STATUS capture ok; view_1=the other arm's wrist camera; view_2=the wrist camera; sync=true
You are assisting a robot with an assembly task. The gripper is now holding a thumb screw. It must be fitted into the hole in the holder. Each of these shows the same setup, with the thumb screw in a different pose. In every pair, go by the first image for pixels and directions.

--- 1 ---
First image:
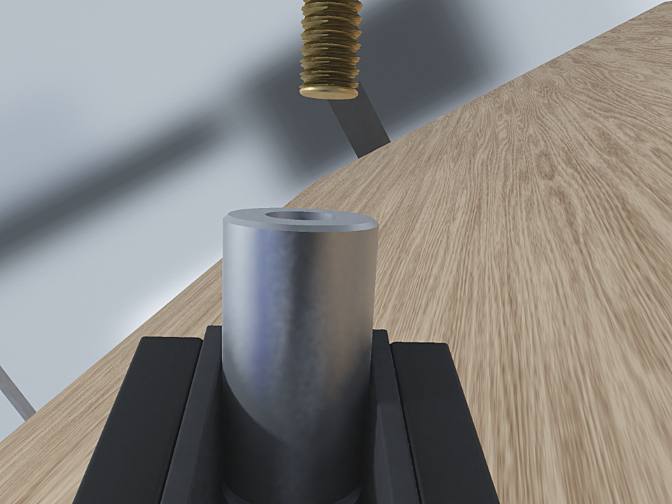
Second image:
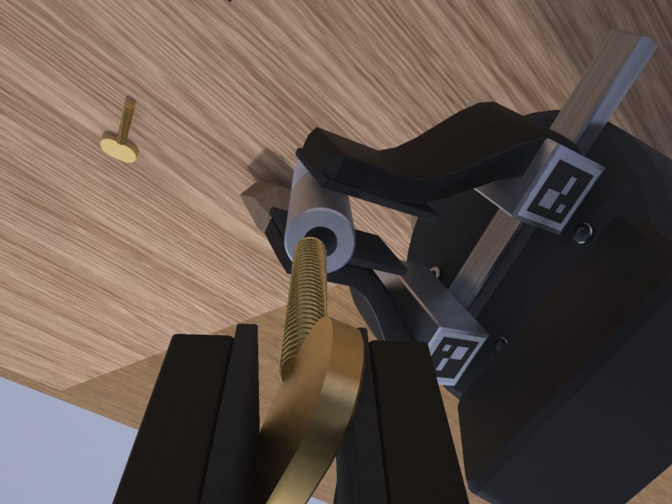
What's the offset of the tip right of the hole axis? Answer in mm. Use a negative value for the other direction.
1.8
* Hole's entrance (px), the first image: (301, 215)
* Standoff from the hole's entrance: 9.7 mm

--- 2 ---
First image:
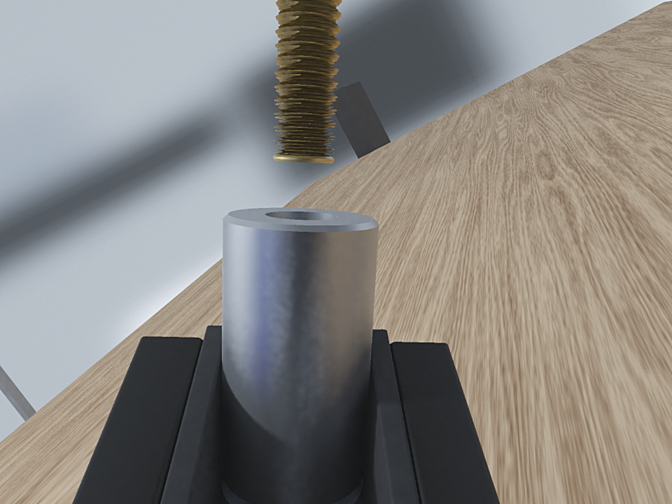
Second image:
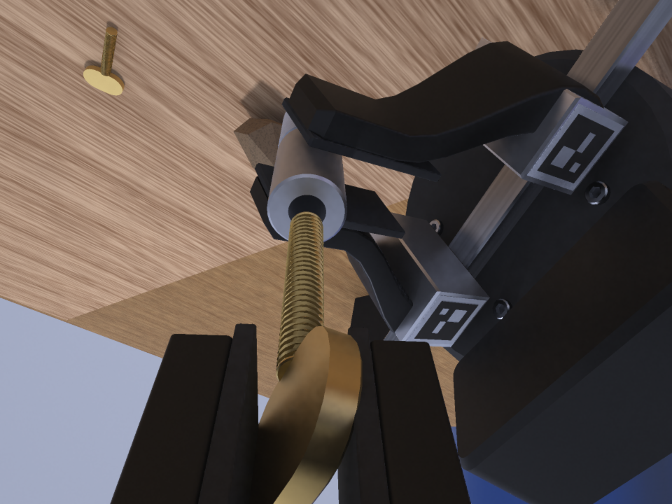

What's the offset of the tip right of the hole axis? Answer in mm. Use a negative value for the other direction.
0.0
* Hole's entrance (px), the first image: (301, 215)
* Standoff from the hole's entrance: 4.2 mm

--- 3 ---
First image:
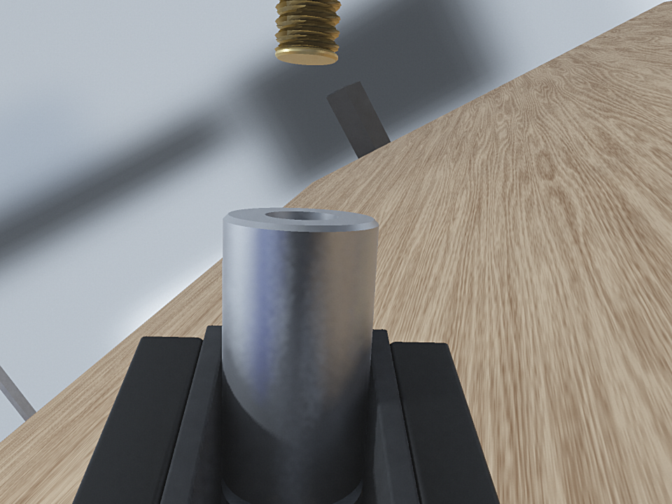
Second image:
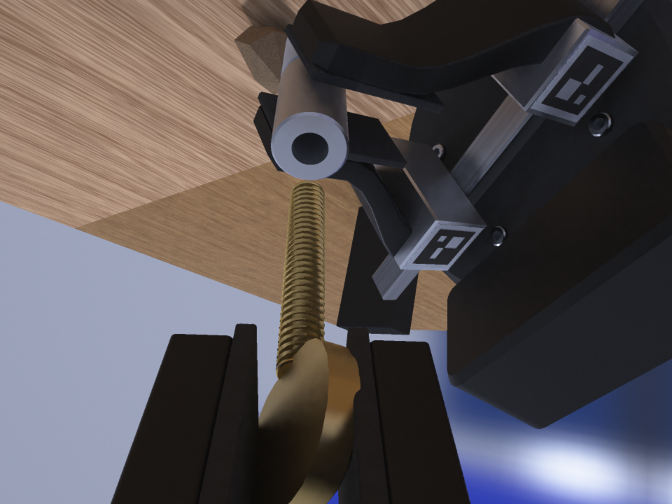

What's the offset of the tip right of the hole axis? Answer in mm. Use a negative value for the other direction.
0.0
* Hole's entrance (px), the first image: (301, 215)
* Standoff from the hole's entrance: 11.9 mm

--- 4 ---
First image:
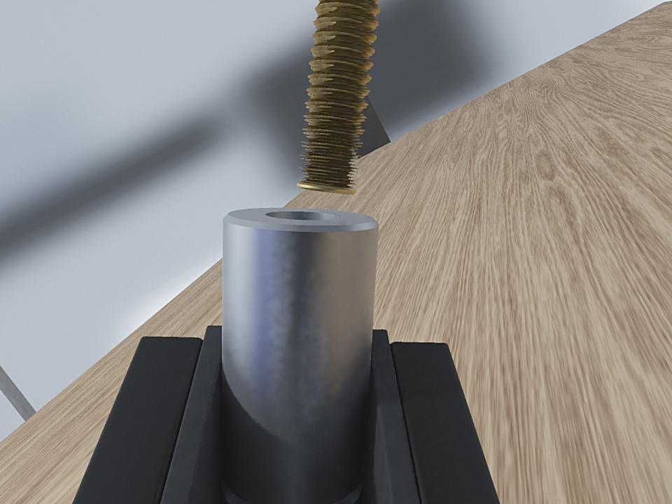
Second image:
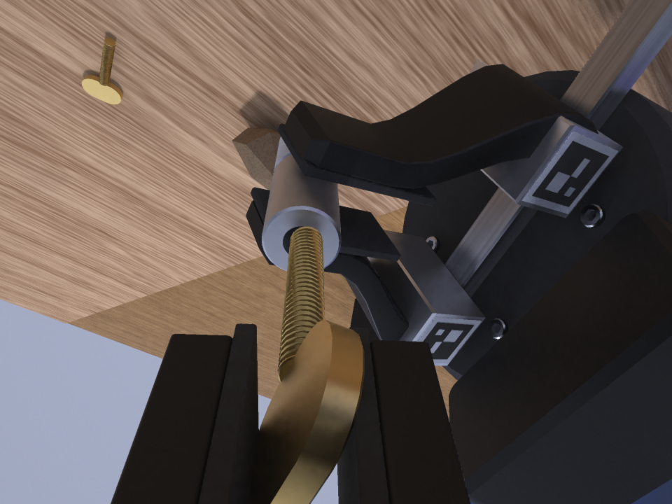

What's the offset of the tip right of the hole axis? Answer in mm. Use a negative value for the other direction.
1.9
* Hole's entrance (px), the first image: (301, 215)
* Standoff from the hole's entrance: 2.0 mm

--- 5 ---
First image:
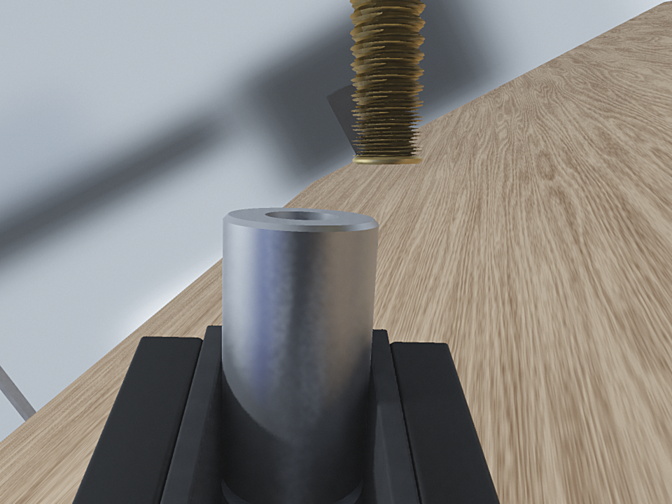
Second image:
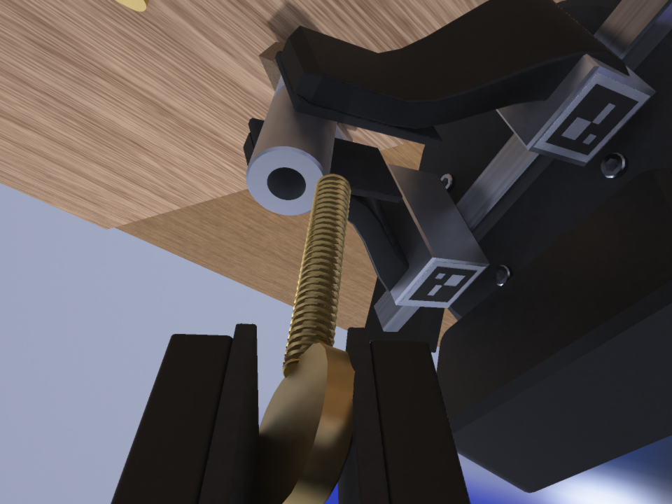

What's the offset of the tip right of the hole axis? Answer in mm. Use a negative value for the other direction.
6.2
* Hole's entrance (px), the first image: (301, 215)
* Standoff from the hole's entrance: 4.5 mm
